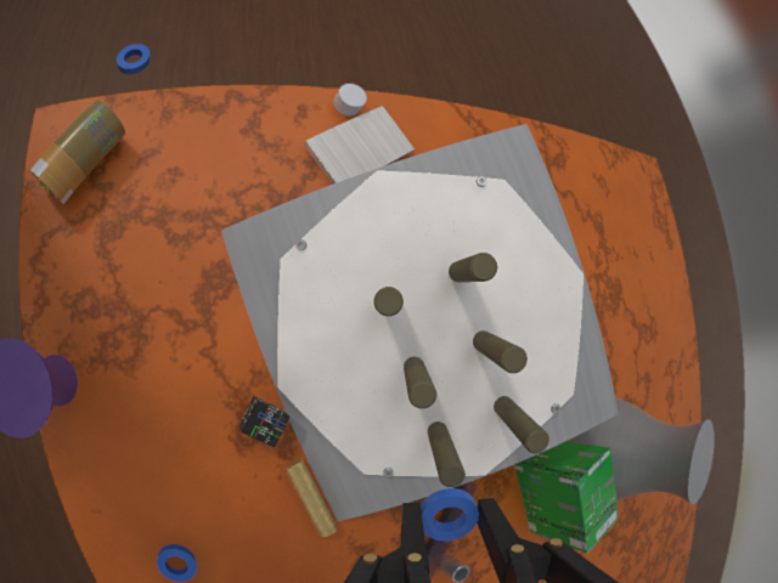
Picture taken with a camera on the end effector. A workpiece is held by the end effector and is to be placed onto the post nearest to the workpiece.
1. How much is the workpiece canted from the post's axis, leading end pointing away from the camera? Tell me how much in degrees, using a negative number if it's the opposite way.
-3

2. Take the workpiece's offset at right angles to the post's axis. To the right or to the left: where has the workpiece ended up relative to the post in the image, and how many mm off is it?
To the left, 6.6 mm

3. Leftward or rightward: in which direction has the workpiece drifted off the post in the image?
Leftward

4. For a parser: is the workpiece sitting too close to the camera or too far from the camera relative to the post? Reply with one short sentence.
It is too far from the camera.

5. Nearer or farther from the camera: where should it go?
nearer
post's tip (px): [452, 476]
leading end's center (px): [447, 510]
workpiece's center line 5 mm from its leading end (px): [449, 517]
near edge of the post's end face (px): [449, 467]
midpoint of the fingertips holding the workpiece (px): [448, 512]
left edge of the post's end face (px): [441, 480]
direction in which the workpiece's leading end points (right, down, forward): [-0.01, -0.06, 1.00]
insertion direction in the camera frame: [0.00, -0.02, 1.00]
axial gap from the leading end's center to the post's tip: 9.6 mm
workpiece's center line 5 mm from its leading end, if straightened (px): [448, 516]
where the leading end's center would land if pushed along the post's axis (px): [444, 500]
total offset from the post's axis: 13.7 mm
